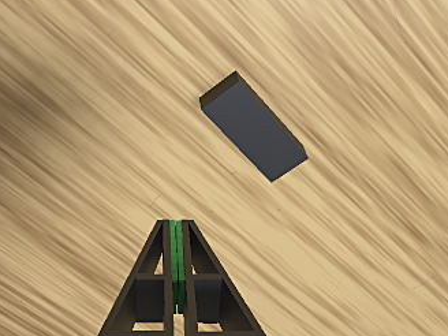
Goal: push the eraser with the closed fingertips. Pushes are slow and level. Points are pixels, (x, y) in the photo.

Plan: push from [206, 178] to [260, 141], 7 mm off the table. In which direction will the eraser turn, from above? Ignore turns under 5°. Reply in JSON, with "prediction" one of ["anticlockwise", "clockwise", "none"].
{"prediction": "anticlockwise"}
